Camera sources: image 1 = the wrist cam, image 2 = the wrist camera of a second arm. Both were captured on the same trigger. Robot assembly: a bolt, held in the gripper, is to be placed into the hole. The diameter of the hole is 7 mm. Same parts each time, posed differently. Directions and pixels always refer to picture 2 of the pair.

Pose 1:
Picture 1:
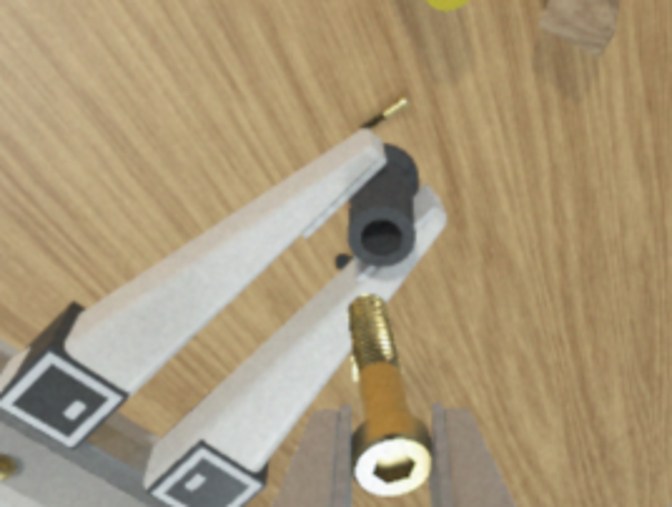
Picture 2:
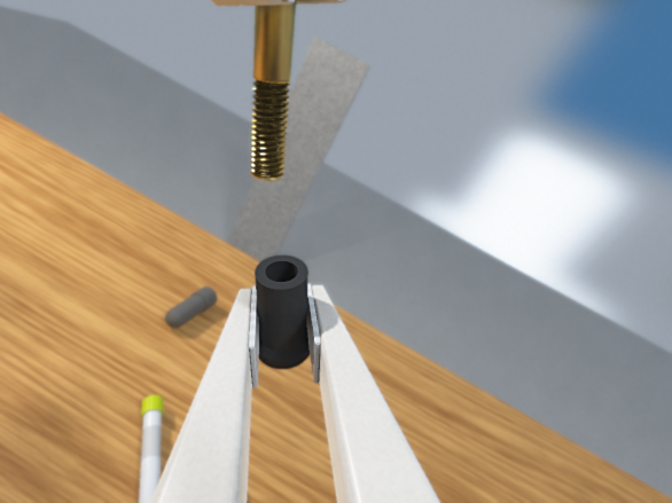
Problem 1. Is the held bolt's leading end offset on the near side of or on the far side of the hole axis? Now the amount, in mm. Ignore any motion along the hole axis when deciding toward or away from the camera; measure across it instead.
1 mm to the near side

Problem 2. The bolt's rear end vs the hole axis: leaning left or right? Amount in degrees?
5 degrees right

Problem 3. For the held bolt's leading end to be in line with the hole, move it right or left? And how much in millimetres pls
2 mm right

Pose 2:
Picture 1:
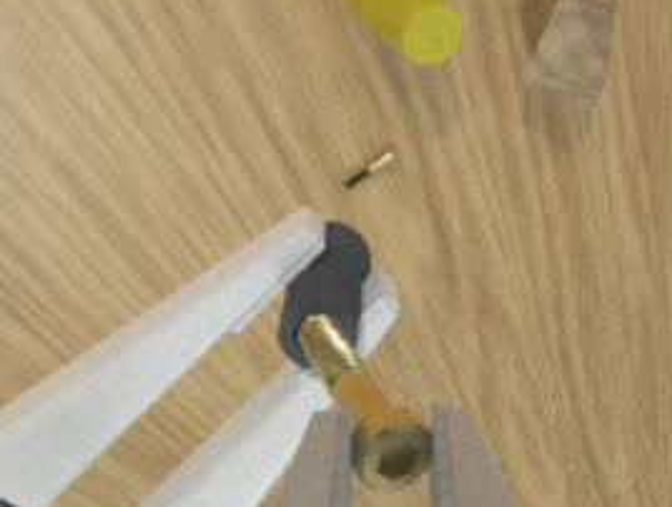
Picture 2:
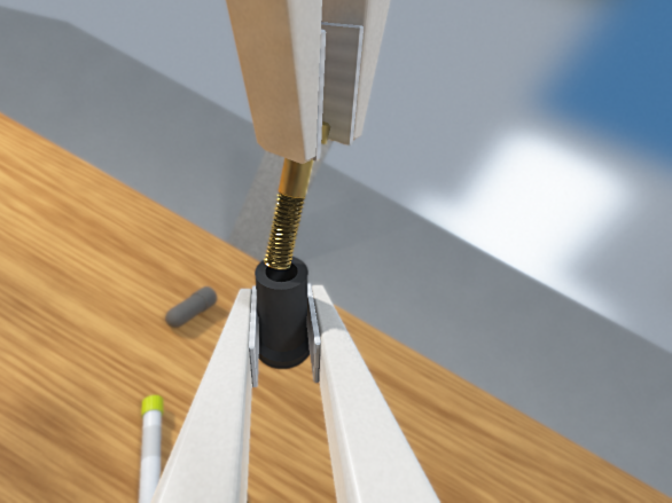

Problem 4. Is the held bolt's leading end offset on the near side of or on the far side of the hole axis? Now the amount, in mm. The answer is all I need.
1 mm to the far side

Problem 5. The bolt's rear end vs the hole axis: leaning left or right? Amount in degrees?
13 degrees right

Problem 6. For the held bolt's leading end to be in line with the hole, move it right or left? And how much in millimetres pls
1 mm right

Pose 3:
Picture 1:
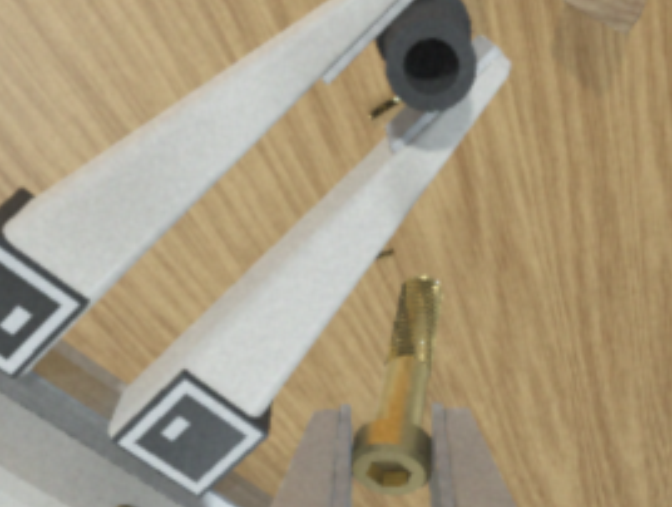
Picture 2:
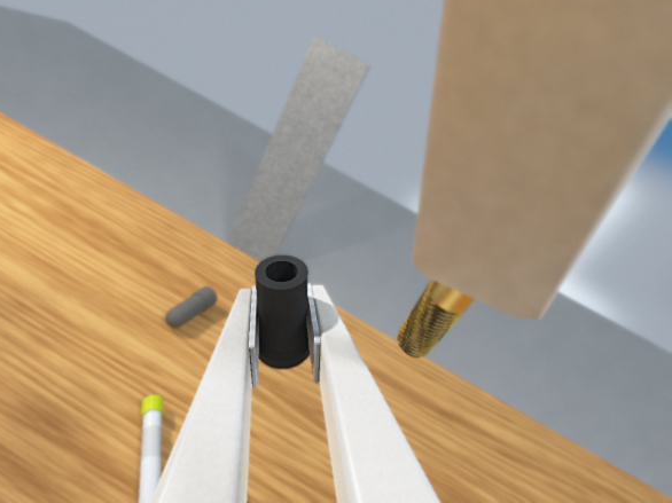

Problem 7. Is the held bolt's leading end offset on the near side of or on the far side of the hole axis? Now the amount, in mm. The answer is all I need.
16 mm to the near side

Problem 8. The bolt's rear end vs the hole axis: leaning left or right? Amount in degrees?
6 degrees right

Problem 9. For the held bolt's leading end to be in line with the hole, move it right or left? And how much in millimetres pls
26 mm left

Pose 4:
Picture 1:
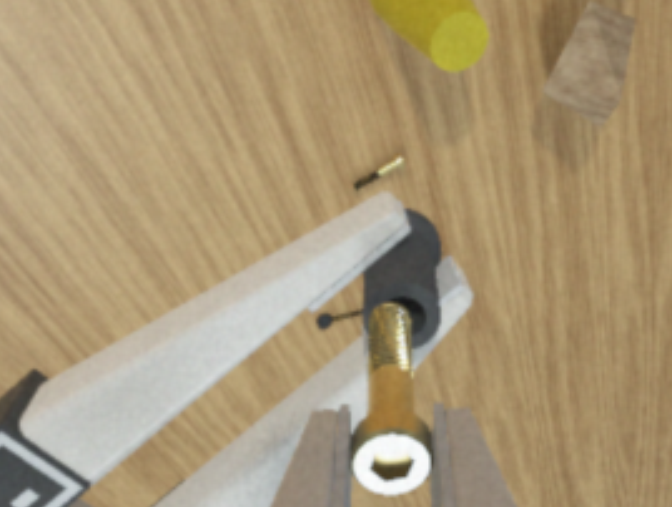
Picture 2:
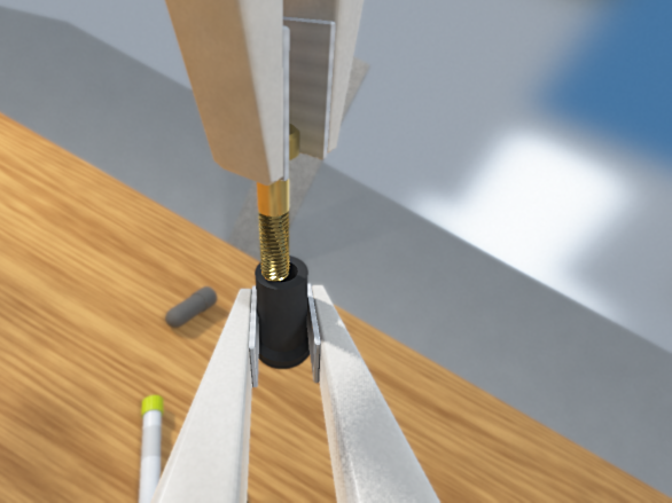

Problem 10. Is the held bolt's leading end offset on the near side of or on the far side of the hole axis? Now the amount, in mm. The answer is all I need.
1 mm to the near side

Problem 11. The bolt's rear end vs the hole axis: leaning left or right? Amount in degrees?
1 degree right

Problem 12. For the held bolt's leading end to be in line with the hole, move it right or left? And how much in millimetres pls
1 mm right

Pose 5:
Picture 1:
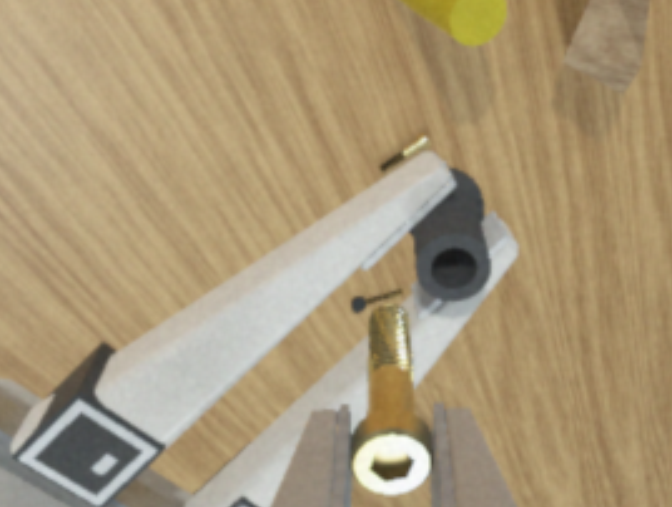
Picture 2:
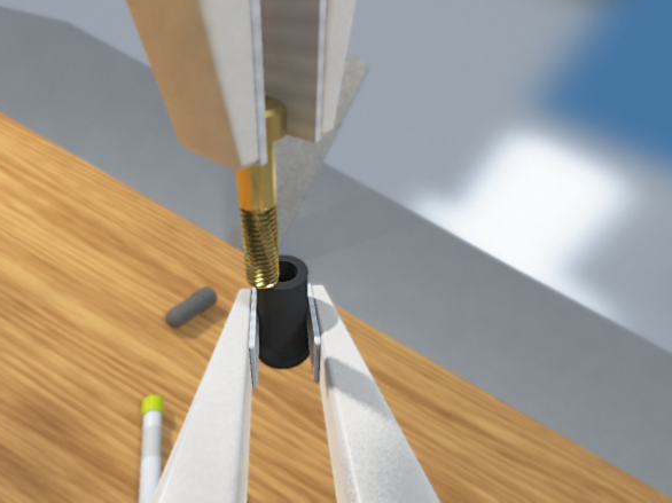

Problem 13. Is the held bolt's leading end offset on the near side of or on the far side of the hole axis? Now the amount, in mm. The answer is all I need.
10 mm to the near side

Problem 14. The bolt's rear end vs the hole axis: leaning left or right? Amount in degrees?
0 degrees

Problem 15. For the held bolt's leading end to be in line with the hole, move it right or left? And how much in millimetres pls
4 mm right

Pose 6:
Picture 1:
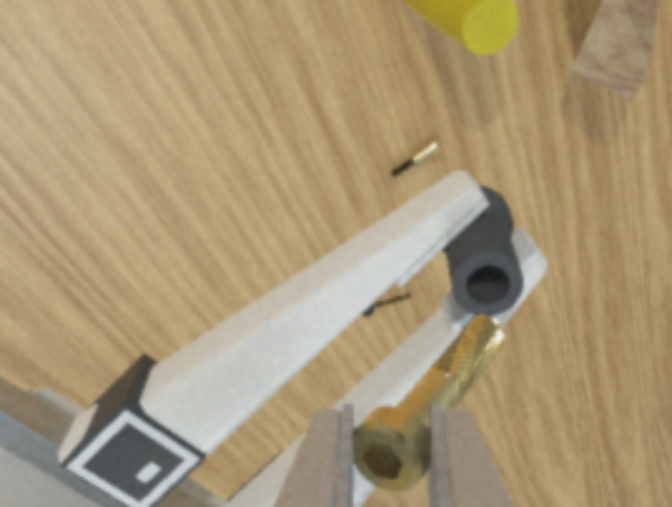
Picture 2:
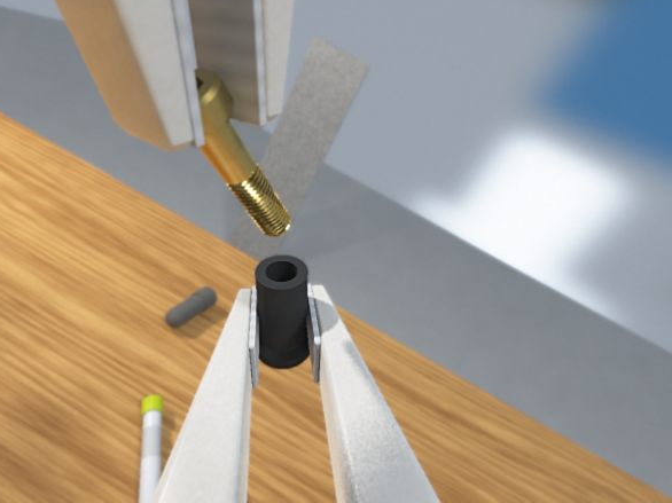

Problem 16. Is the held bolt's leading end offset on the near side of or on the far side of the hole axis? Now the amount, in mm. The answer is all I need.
2 mm to the near side

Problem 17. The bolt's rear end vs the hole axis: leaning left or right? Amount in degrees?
20 degrees left

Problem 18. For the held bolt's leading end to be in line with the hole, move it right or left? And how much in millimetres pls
1 mm right
